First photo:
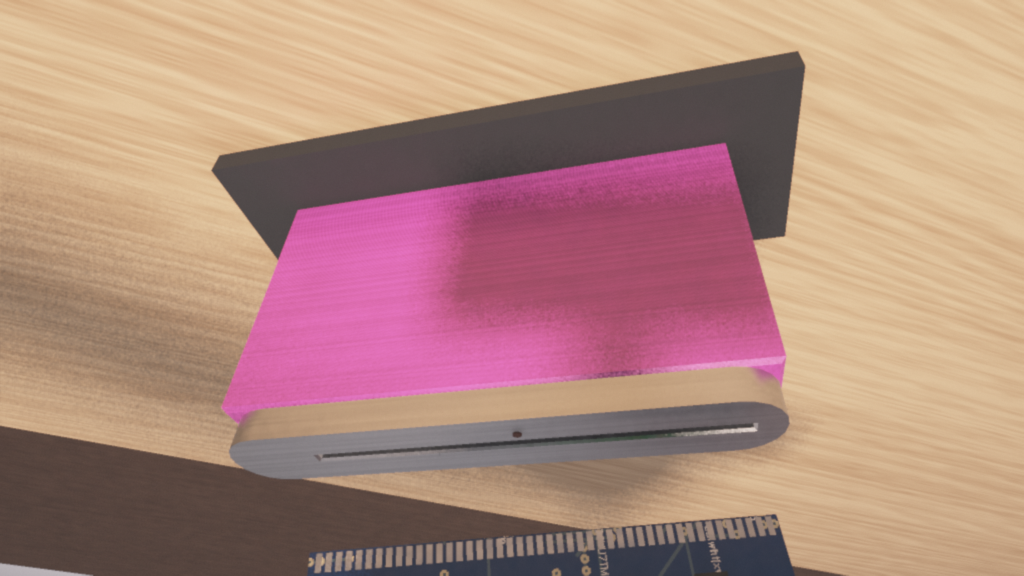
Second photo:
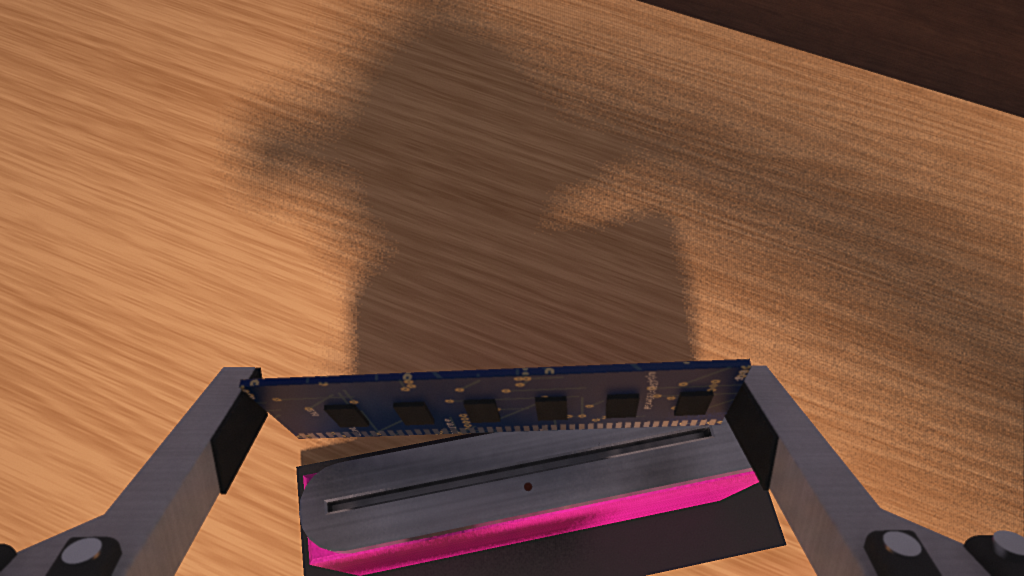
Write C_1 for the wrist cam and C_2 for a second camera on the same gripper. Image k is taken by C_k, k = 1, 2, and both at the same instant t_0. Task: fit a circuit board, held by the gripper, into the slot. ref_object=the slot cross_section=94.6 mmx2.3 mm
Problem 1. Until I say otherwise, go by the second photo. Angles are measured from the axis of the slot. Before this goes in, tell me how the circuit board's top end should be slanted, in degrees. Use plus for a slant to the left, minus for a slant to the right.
-6.1°

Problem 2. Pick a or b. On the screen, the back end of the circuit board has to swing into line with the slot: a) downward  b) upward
a

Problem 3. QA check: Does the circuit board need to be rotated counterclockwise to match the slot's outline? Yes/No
Yes

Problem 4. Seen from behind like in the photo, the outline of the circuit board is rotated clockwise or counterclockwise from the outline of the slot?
clockwise

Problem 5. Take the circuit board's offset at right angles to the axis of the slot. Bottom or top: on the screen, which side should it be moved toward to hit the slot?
bottom

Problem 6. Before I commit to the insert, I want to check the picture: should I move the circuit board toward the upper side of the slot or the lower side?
Move it toward the lower side in the picture.

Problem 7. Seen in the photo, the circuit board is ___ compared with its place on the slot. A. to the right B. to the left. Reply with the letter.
B

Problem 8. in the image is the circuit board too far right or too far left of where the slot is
too far left

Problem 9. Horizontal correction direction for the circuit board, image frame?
right
